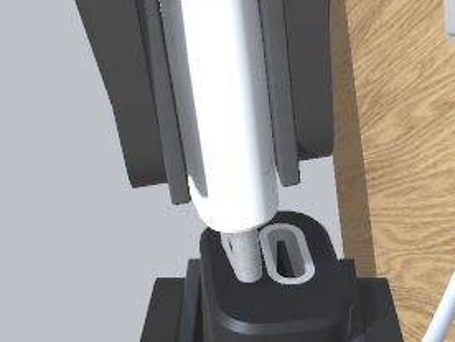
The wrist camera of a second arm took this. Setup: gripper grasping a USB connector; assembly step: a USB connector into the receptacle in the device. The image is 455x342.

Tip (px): [241, 258]
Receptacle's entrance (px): [286, 252]
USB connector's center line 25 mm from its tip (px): [210, 25]
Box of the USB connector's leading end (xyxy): [222, 235, 262, 284]
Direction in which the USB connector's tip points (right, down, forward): [0.10, 0.85, 0.51]
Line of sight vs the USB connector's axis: 52°
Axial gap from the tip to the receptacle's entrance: 1.2 mm
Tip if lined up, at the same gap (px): [286, 242]
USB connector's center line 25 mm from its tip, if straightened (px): [239, 20]
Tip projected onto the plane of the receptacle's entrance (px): [241, 269]
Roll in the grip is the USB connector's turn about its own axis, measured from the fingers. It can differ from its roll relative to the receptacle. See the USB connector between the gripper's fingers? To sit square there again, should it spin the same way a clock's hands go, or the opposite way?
It should spin the same way as a clock's hands, by 8°.
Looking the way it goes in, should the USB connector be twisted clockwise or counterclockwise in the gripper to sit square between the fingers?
It should be twisted clockwise in the gripper.
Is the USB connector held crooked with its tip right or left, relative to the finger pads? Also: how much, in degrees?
0°
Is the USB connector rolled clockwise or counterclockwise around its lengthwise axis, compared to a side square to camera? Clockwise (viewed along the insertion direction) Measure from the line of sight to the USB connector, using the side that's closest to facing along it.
Counterclockwise
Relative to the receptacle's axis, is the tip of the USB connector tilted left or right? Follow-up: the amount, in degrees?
Right, 6°
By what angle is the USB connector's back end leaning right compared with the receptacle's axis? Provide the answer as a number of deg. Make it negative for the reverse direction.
-6
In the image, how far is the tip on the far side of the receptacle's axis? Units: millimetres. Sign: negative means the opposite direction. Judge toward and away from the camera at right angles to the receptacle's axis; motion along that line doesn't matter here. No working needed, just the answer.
-2.8
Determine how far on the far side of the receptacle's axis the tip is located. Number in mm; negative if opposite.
-2.8
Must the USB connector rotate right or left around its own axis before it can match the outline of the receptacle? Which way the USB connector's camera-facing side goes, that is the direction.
Left
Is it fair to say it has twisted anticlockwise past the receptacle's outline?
Yes
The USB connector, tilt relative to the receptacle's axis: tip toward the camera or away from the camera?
Away
